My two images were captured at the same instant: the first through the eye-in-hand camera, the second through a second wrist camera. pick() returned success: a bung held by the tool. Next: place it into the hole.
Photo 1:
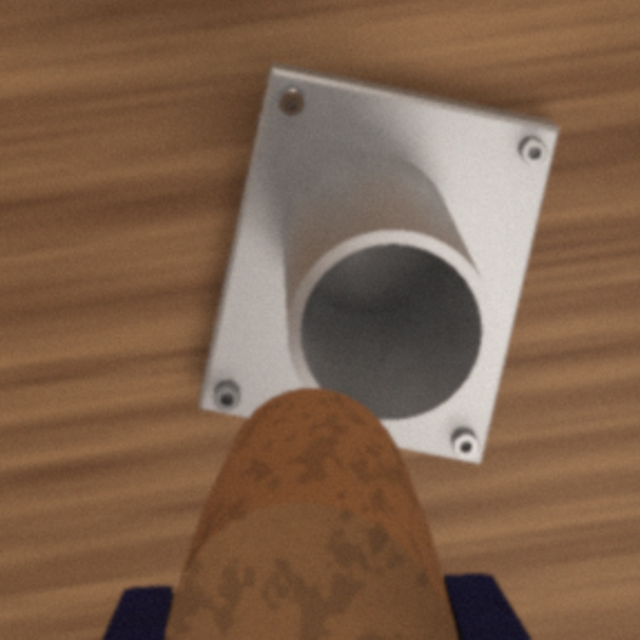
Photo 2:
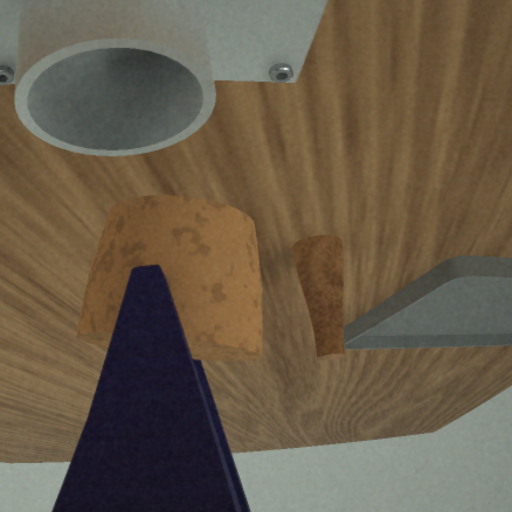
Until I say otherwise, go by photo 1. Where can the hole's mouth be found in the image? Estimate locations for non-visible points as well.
[391, 332]
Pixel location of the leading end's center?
[317, 489]
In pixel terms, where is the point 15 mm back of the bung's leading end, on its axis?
[314, 590]
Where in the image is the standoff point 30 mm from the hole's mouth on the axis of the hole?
[438, 515]
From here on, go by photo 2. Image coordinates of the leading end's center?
[182, 220]
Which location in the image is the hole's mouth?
[115, 104]
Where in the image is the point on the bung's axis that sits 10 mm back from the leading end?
[176, 272]
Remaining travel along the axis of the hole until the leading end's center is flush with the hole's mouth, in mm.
18.1 mm
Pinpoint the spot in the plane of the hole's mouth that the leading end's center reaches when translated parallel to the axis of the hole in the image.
[175, 140]
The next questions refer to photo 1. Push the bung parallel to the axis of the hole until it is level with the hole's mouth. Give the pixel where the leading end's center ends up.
[308, 383]
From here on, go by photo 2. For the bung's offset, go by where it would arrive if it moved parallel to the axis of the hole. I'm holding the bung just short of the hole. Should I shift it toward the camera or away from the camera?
I should shift it toward the camera.
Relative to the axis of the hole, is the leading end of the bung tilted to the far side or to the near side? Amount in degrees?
near side, 8°
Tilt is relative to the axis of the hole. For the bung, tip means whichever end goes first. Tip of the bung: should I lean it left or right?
Left.
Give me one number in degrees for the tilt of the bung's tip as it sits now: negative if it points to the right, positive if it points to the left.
-9°
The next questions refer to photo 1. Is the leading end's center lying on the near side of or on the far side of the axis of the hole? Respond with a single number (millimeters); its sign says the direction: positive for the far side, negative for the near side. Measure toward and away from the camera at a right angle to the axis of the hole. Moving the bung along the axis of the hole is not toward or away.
6.7
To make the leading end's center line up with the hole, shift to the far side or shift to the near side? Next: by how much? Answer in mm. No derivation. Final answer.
near side, 6.7 mm
